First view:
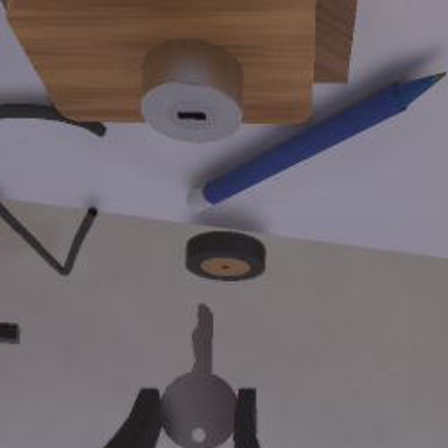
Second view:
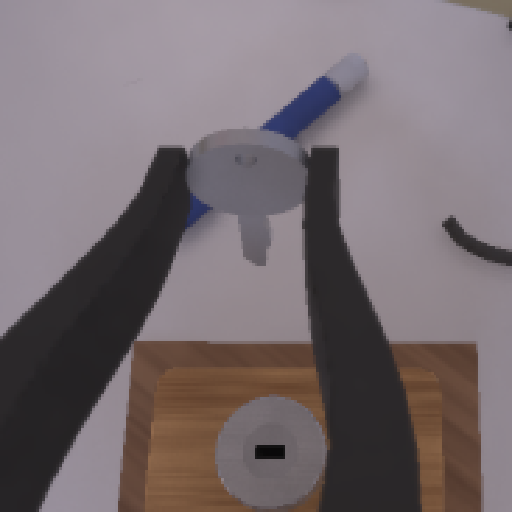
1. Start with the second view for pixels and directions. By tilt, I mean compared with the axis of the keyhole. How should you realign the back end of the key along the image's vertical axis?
Tilt it down
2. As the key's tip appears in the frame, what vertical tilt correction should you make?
Tip tilted up
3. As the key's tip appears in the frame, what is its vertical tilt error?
Tip tilted down
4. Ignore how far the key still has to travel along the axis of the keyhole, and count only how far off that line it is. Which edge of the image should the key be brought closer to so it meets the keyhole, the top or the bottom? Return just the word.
bottom
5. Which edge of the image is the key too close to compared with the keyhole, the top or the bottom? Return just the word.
top
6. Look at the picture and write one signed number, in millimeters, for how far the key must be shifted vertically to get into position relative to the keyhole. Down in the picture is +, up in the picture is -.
+34.0 mm
